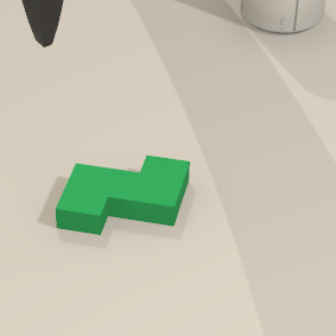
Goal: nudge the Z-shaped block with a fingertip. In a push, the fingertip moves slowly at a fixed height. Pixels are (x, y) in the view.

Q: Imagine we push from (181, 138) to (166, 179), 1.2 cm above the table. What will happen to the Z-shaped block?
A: It slides, and turns clockwise by about 15° (seen from above).
